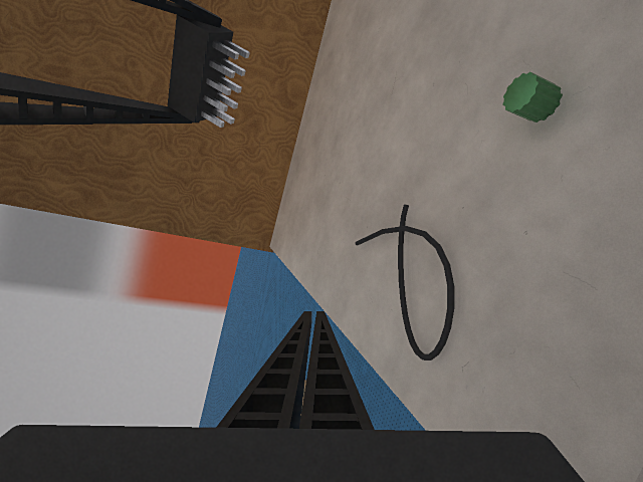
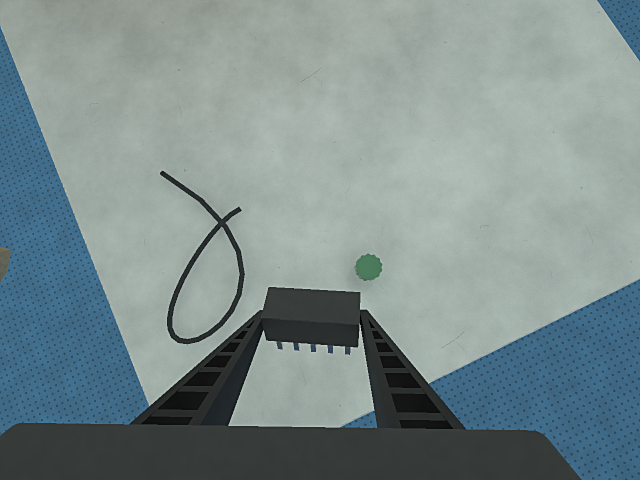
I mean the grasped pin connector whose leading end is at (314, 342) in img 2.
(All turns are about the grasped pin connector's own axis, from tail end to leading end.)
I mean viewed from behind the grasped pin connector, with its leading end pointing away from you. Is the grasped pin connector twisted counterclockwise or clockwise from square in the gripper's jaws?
clockwise
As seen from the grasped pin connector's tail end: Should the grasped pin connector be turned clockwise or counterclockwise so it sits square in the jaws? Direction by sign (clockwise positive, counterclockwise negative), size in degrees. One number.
-5
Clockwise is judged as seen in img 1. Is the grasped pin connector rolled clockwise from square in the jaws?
no
